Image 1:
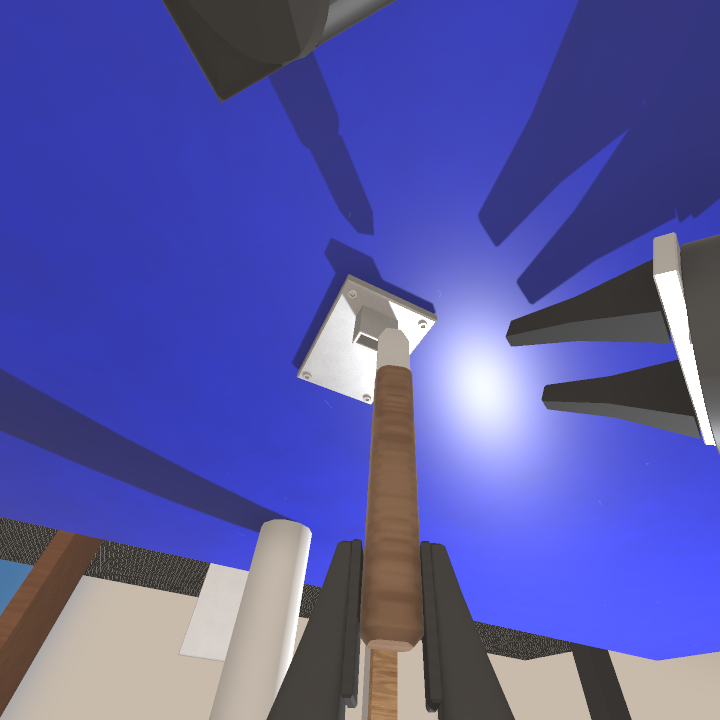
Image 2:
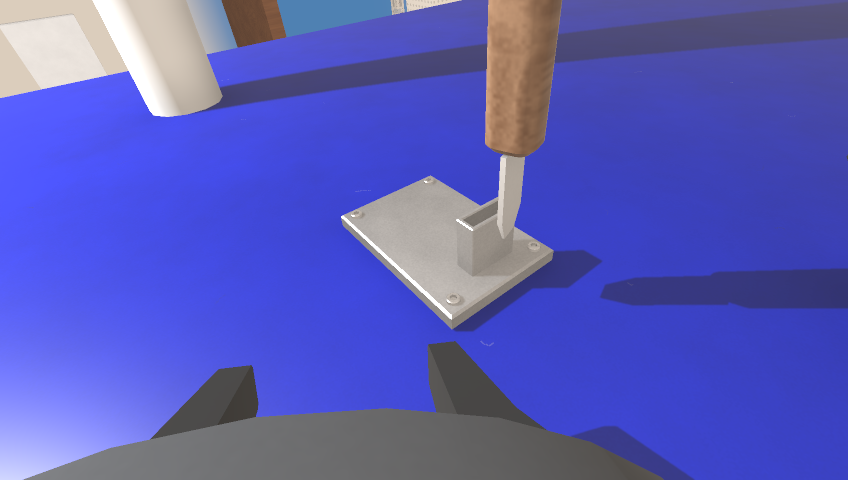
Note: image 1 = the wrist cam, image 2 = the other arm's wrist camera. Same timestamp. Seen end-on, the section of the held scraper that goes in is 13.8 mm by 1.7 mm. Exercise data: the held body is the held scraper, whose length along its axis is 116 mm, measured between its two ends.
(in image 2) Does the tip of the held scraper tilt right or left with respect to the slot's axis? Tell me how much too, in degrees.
0.0°

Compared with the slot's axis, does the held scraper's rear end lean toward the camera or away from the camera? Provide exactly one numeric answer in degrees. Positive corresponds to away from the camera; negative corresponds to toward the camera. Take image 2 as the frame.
0.0

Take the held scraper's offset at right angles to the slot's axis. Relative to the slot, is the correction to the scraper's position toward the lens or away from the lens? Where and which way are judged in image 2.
Away from the lens

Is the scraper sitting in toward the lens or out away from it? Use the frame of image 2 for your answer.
in

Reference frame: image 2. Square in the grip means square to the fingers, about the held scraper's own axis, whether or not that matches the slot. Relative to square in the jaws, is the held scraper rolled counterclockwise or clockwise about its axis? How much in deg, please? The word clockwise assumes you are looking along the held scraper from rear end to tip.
9.8° clockwise

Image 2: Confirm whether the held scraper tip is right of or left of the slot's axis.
right

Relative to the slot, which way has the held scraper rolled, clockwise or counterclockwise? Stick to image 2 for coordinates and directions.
counterclockwise
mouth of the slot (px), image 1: (375, 345)
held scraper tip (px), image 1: (393, 329)
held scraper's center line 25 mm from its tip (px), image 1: (393, 366)
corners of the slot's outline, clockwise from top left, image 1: (361, 334), (393, 348), (388, 355), (356, 342)
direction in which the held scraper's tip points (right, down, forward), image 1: [0.06, -0.66, 0.75]
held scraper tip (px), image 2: (507, 232)
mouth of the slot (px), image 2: (486, 212)
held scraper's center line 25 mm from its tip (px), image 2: (512, 164)
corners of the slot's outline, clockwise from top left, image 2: (462, 218), (498, 199), (509, 205), (473, 225)
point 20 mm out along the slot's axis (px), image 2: (488, 160)
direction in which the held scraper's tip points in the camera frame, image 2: [0.06, 0.77, 0.63]
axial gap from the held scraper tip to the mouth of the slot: 0.2 mm
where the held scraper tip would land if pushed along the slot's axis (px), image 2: (507, 232)
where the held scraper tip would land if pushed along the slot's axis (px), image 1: (393, 329)

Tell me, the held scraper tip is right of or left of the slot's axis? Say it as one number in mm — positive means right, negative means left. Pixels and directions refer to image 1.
8.4
